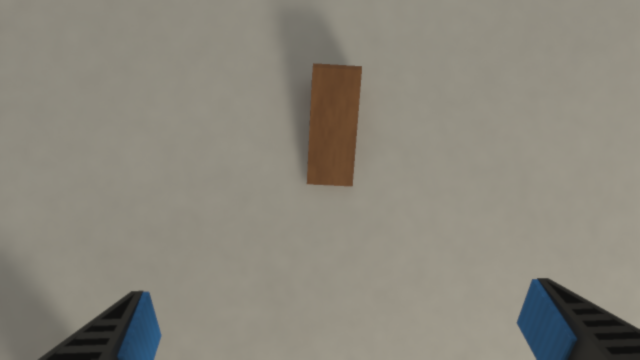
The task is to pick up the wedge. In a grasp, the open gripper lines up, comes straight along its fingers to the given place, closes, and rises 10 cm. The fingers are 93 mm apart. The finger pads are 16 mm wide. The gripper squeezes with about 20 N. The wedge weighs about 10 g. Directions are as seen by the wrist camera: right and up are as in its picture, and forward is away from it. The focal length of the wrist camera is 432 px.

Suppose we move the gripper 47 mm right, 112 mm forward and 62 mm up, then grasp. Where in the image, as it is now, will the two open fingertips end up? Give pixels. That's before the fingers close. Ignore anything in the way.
(333, 122) and (513, 119)

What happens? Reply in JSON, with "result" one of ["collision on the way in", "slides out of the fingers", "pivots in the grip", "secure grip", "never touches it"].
{"result": "collision on the way in"}

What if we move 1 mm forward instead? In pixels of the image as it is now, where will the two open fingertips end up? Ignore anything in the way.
(157, 312) and (521, 299)

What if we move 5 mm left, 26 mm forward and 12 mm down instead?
(172, 325) and (469, 314)

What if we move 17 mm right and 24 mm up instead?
(224, 215) and (589, 206)

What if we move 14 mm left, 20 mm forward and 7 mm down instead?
(134, 316) and (445, 305)

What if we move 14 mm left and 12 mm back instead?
(70, 330) and (485, 315)
